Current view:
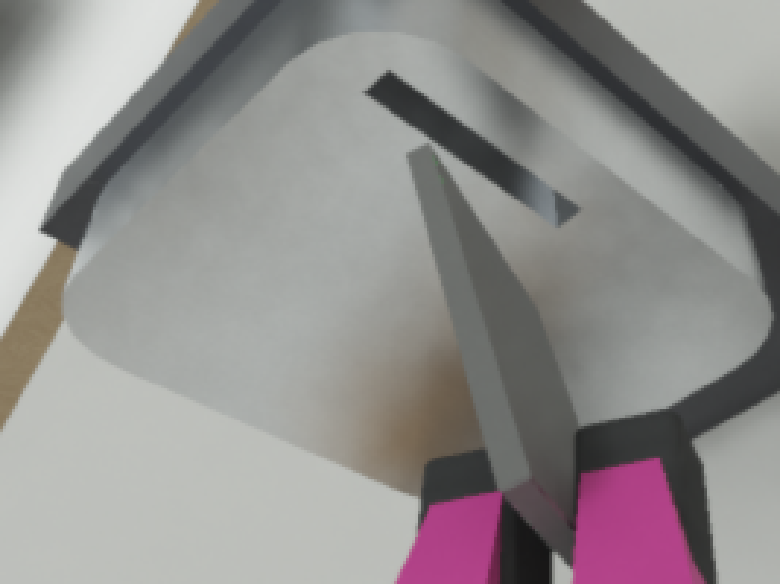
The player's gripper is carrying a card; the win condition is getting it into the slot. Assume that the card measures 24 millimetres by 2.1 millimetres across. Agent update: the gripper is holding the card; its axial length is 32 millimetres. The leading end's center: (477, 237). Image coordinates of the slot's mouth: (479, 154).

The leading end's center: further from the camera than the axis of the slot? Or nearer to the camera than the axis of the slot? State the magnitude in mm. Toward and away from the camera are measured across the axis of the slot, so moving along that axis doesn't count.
Nearer, 0.6 mm
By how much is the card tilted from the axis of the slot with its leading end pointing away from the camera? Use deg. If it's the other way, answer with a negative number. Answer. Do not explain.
+2
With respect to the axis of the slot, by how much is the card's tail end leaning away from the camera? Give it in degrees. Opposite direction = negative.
-2
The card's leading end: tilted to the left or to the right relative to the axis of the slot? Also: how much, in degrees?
Left, 12°
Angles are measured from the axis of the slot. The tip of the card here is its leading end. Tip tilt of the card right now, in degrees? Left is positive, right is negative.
+12°
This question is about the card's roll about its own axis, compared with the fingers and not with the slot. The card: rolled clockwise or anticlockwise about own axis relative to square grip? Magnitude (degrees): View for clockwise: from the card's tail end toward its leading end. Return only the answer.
0°
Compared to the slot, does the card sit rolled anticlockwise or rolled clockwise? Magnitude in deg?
Clockwise, 23°
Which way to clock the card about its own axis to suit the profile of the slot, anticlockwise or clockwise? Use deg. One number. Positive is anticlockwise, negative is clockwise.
+23
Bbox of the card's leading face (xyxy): [405, 140, 537, 317]
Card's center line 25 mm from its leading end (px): (554, 474)
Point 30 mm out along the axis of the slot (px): (483, 414)
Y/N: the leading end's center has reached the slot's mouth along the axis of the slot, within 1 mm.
No
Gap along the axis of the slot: 11.8 mm
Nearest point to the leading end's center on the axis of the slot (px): (481, 242)
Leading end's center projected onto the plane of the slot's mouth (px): (476, 150)
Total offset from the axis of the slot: 0.6 mm
